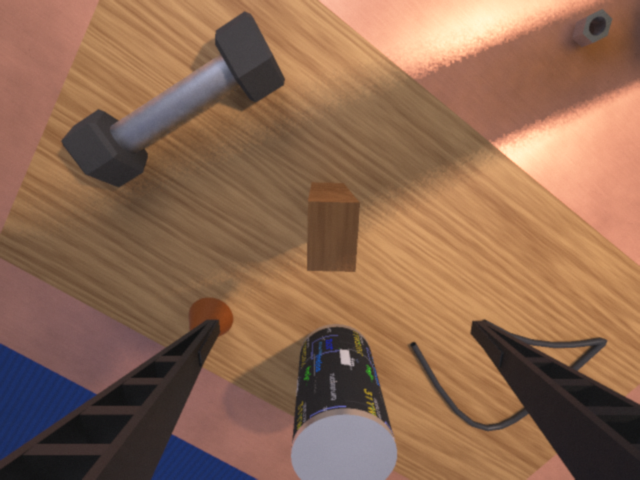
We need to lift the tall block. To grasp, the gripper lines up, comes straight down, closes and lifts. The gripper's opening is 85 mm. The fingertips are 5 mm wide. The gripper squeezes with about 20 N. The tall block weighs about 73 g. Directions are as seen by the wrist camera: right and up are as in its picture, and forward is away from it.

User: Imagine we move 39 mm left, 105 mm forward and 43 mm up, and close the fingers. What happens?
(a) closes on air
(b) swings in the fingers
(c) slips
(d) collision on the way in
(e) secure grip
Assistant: d
